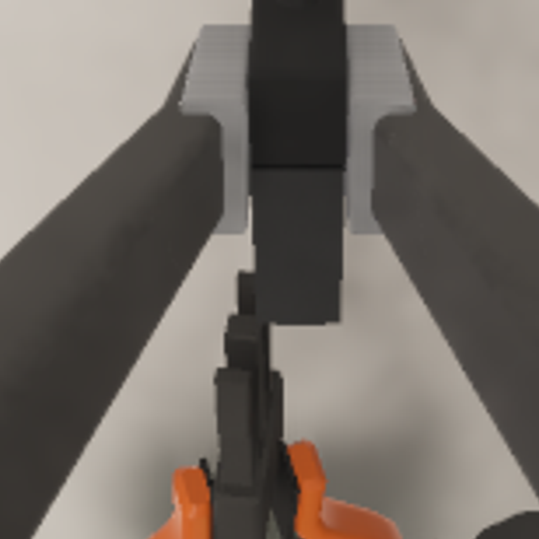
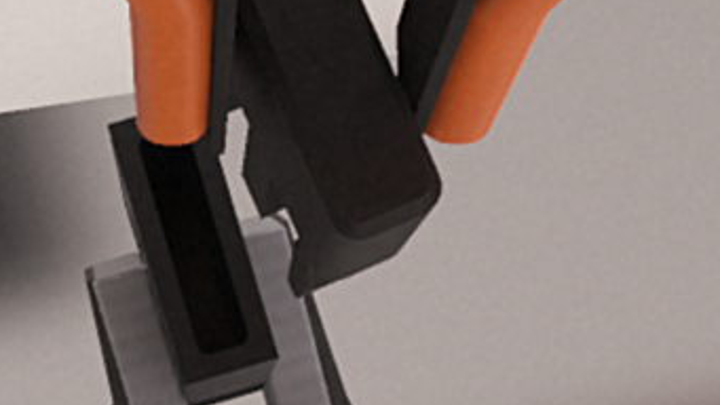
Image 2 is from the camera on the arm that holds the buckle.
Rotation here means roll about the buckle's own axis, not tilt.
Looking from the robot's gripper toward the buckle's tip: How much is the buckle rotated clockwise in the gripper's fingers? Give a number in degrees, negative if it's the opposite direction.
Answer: -24

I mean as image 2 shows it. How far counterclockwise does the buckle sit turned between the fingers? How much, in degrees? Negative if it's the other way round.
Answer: 24
